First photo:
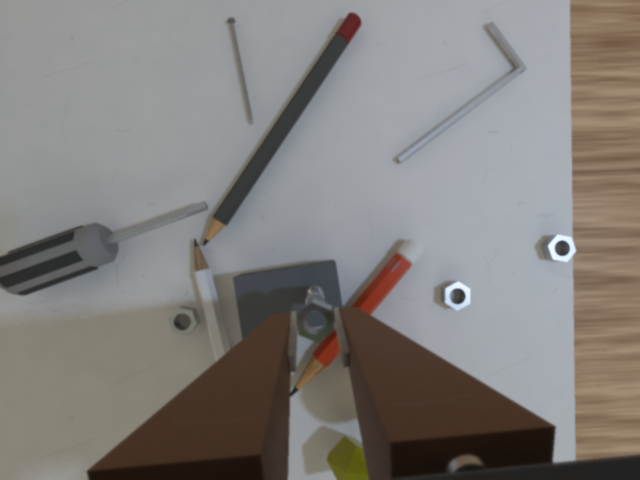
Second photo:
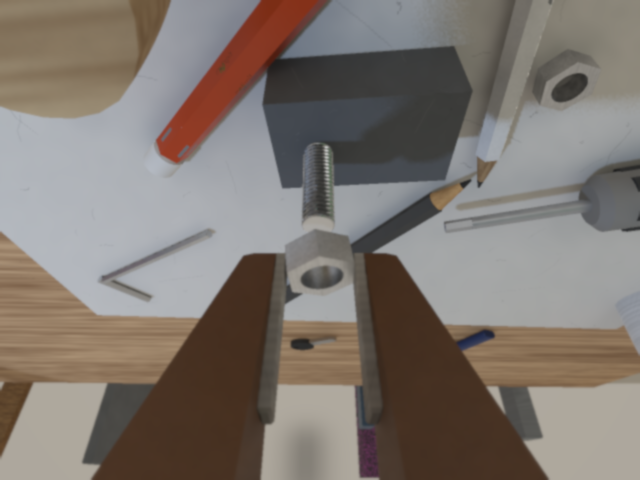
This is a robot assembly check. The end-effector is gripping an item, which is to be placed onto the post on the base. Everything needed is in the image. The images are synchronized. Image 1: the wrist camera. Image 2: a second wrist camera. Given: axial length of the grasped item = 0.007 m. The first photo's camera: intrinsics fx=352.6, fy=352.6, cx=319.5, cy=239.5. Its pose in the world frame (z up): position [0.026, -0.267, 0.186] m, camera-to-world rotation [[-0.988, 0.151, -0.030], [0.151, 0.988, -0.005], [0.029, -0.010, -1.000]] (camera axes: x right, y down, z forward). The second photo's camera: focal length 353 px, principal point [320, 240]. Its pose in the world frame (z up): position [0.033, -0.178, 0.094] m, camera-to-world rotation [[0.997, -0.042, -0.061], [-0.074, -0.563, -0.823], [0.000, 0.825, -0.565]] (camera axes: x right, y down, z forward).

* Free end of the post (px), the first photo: [315, 302]
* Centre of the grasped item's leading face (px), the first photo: [316, 317]
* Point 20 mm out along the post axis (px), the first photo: [316, 312]
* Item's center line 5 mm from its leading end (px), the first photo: [315, 321]
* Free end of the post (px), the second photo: [318, 226]
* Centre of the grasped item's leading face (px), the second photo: [317, 250]
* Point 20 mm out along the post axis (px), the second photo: [317, 306]
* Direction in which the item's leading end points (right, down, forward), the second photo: [-0.12, -0.78, 0.61]
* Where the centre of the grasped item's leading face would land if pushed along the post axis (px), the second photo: [318, 215]
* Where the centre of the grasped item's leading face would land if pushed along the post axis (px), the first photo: [316, 312]

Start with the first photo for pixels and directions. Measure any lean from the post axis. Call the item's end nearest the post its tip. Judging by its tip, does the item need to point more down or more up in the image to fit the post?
down

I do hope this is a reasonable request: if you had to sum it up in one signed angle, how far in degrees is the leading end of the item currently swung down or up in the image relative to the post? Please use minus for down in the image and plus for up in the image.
+4°

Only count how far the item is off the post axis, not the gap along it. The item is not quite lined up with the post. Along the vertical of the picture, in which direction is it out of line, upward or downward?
Downward

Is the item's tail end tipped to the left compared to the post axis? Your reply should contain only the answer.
Yes

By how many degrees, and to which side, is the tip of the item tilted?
7° to the right
